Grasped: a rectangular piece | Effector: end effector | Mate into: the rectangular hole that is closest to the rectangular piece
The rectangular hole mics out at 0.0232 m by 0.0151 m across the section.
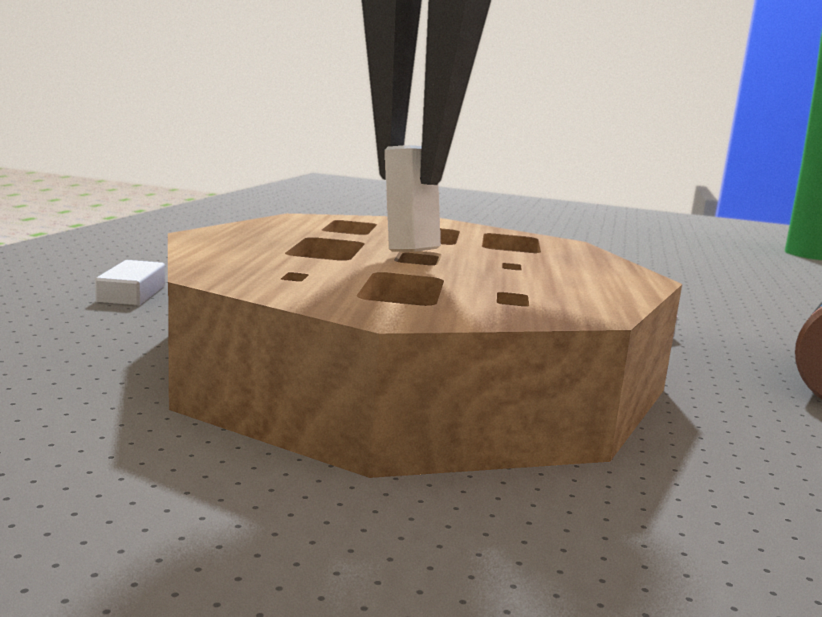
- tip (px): (415, 250)
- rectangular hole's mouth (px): (418, 257)
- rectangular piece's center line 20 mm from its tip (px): (413, 198)
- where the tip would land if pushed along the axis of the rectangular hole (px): (414, 257)
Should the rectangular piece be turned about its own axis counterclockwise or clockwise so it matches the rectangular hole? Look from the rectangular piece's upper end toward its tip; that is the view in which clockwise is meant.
counterclockwise
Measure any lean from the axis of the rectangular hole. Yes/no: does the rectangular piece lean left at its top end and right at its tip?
yes
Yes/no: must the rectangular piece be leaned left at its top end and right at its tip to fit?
no
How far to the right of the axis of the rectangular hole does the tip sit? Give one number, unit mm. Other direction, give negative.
-1.5
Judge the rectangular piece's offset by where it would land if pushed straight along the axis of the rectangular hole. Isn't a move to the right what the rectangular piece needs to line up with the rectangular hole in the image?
Yes
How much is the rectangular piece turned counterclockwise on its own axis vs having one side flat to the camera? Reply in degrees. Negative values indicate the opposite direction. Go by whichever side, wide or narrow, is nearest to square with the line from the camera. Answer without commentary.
-33
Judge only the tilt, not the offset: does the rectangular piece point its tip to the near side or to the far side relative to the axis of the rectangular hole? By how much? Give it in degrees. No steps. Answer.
8° to the near side
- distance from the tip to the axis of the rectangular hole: 1.5 mm
